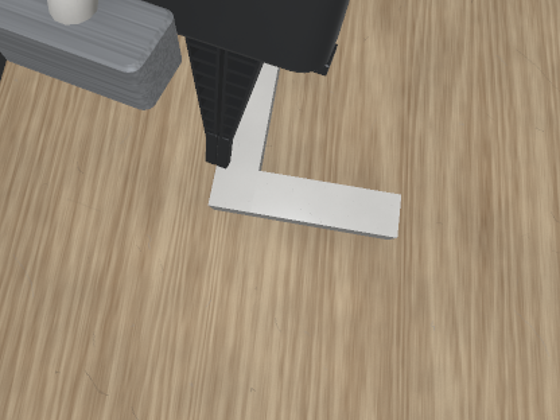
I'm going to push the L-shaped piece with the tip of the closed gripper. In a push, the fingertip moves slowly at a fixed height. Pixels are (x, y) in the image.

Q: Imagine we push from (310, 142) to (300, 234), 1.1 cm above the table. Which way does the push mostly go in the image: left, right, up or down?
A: down

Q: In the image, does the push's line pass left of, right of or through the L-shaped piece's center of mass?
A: Right of it

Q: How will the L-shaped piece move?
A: It slides, and turns clockwise by about 15° (seen from above).
